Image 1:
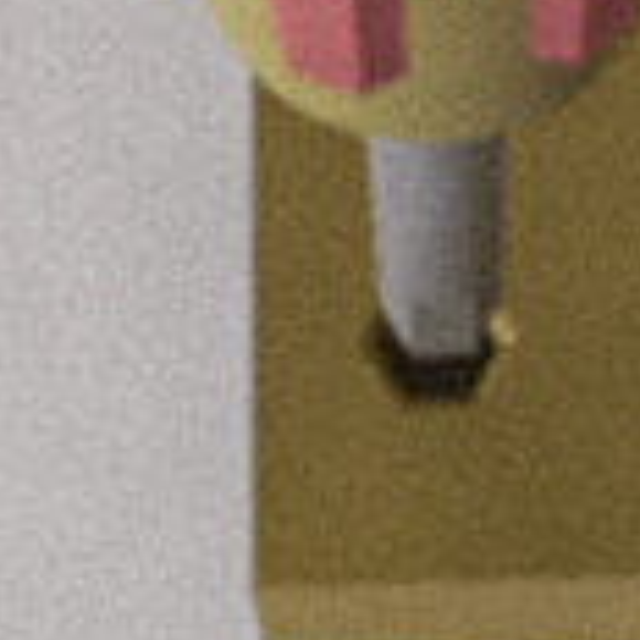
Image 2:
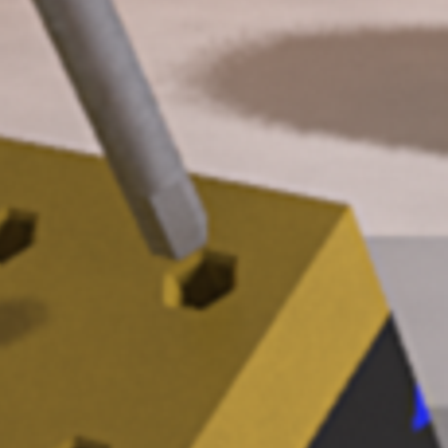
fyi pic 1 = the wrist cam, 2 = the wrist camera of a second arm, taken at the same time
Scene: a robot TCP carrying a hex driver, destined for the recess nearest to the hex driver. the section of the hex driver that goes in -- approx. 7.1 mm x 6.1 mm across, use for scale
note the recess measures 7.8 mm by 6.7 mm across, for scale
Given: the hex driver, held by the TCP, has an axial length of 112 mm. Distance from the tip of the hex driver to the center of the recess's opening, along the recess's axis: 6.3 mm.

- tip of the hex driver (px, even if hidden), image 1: (441, 305)
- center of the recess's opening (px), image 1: (437, 340)
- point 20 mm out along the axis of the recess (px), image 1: (434, 221)
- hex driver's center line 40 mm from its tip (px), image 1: (433, 23)
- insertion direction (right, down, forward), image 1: [0.00, 0.53, 0.85]
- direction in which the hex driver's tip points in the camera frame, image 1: [0.00, 0.53, 0.85]
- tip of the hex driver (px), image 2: (180, 239)
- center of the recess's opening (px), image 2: (201, 280)
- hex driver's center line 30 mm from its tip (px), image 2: (84, 26)
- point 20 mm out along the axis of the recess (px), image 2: (140, 146)
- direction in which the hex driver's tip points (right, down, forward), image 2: [0.28, 0.60, 0.75]
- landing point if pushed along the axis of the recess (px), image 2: (198, 279)
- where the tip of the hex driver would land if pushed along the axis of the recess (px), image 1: (442, 340)
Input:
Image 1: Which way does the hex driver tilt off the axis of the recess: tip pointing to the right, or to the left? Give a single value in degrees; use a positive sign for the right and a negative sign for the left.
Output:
0.0
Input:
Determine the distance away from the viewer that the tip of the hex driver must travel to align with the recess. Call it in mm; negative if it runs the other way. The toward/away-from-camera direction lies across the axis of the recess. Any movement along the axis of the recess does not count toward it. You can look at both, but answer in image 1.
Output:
0.0
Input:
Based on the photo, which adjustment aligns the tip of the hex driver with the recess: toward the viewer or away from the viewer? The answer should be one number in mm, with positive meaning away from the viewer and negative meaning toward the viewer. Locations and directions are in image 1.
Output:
0.0
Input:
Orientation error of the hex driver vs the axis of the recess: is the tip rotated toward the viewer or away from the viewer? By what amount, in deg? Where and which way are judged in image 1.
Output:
0.0°
